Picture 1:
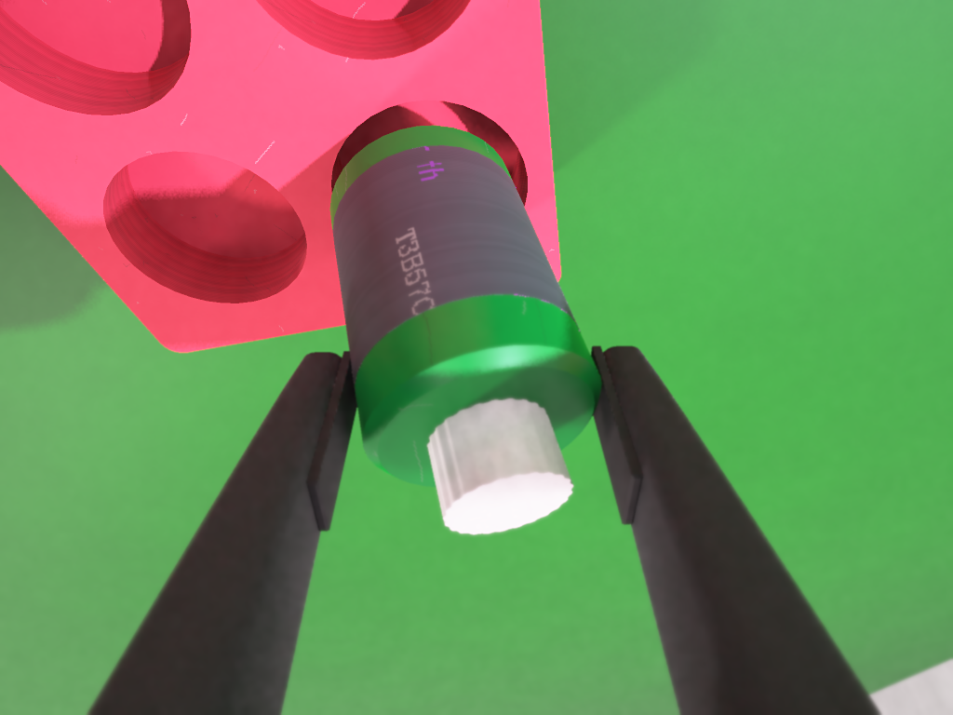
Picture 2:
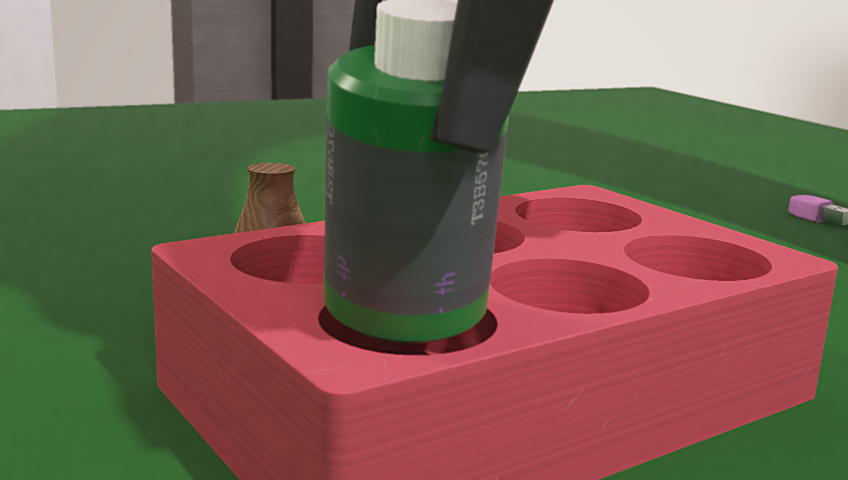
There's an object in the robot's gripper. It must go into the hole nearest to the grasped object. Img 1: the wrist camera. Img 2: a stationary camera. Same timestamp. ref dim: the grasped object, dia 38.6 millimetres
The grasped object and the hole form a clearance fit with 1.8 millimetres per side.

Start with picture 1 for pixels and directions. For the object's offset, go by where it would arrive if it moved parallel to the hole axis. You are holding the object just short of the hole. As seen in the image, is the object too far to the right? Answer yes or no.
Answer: No
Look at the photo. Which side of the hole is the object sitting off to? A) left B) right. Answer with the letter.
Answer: A
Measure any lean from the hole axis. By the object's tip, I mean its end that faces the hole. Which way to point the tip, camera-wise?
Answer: Away from the camera.
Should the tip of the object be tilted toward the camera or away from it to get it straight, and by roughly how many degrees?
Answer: Away from the camera, 2°
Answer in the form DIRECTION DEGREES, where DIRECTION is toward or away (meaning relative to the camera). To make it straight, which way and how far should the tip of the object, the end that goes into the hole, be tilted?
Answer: away 2
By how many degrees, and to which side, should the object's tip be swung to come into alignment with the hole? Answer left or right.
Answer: 9 degrees, right
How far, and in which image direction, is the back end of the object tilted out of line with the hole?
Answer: 9° to the right
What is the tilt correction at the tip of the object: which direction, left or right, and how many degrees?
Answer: Right, 9°
